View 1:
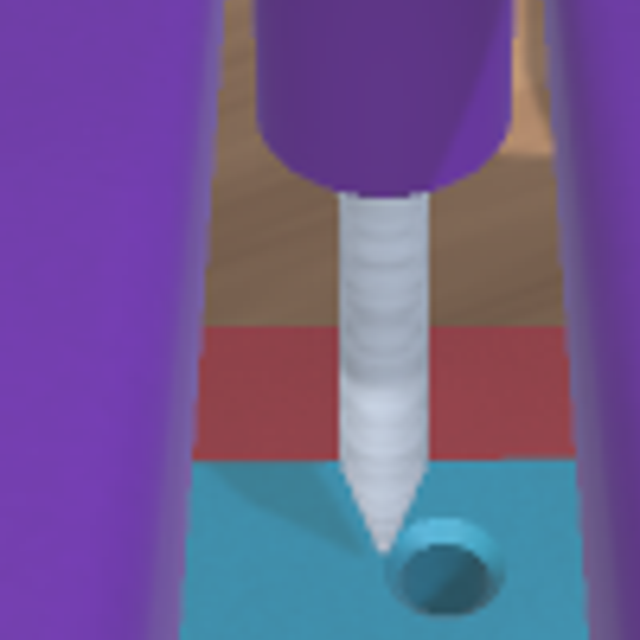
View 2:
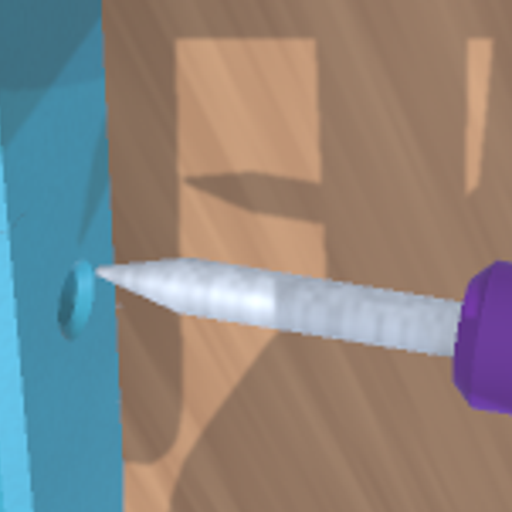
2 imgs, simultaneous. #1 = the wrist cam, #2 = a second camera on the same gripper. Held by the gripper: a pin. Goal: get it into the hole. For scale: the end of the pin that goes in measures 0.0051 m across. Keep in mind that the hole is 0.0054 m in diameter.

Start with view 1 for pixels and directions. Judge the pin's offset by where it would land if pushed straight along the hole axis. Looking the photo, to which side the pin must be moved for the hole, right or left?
Right
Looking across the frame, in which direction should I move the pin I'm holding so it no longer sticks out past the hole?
To the right.
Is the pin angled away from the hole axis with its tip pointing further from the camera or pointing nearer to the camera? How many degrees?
1° nearer
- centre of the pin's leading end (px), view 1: (384, 548)
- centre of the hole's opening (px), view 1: (444, 567)
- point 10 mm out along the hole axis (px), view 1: (445, 453)
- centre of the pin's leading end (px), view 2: (97, 271)
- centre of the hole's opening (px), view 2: (76, 300)
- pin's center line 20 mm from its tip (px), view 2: (325, 308)
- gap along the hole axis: 0.22 cm
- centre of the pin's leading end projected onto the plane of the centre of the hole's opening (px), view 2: (72, 266)
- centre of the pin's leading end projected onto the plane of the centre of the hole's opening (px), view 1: (384, 572)
